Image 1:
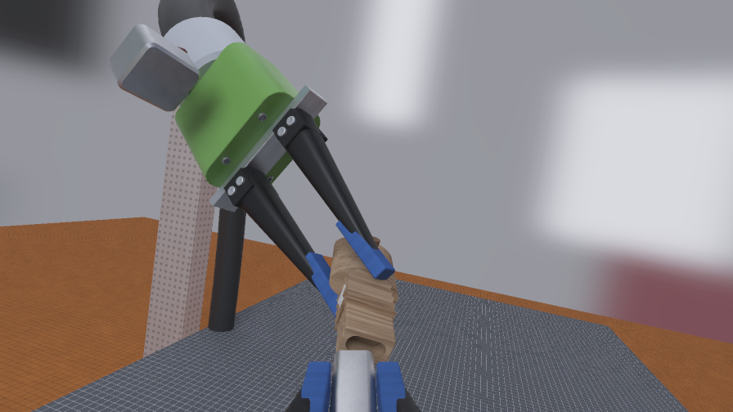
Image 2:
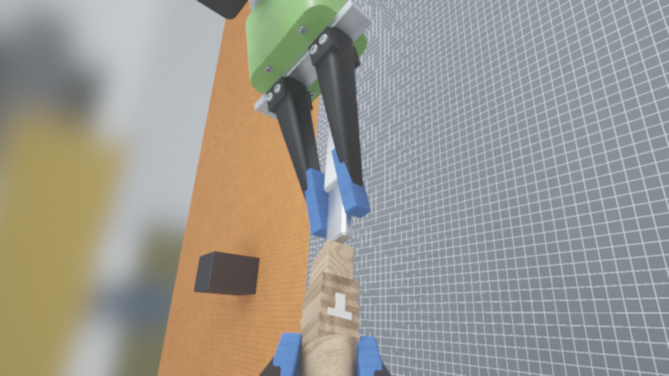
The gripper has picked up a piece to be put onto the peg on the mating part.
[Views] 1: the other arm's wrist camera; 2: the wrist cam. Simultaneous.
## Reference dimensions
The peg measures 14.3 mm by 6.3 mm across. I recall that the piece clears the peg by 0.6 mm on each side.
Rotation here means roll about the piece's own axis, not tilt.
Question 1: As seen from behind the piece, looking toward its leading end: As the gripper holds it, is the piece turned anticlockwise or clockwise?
clockwise
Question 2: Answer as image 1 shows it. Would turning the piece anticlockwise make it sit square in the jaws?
no
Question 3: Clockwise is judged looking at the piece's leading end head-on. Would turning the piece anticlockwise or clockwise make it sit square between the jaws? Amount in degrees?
clockwise, 22°
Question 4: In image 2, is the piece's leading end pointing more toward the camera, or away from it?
away
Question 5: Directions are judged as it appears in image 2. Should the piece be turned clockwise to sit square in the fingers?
no
